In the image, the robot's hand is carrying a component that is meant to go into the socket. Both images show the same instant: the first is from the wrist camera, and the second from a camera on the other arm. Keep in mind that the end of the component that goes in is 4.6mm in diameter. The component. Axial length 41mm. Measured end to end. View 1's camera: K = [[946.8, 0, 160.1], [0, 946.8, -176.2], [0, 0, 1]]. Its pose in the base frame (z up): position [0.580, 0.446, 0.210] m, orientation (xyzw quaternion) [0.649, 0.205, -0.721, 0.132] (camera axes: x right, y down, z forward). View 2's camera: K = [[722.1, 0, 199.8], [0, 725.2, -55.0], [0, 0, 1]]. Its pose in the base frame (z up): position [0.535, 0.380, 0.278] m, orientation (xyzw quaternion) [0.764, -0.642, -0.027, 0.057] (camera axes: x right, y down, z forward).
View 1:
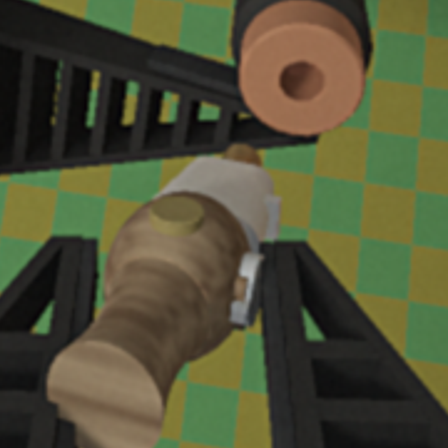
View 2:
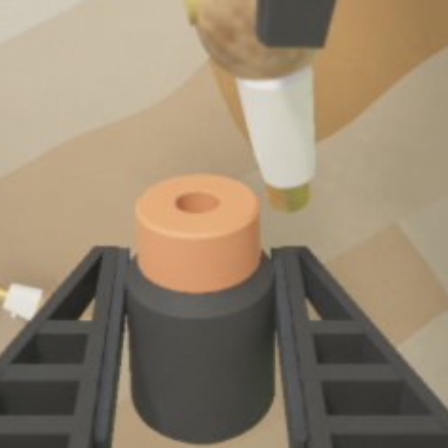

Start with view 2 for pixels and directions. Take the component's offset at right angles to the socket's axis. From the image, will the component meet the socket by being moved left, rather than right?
Yes
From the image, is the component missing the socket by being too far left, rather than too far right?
No
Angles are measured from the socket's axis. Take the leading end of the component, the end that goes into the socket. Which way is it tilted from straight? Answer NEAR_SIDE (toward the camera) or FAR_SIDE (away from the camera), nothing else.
FAR_SIDE
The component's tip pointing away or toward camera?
away
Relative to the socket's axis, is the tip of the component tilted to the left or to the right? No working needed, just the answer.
Right
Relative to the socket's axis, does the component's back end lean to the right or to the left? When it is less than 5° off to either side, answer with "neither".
Left
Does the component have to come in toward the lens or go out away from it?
out
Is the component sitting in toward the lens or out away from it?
in
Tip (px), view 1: [243, 162]
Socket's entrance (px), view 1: [302, 82]
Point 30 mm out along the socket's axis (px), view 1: [308, 270]
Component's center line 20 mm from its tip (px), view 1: [191, 252]
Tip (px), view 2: [289, 197]
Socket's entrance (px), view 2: [197, 201]
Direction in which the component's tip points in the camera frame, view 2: [0.16, 0.92, 0.37]
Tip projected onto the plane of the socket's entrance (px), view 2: [289, 222]
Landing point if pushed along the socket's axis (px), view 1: [244, 148]
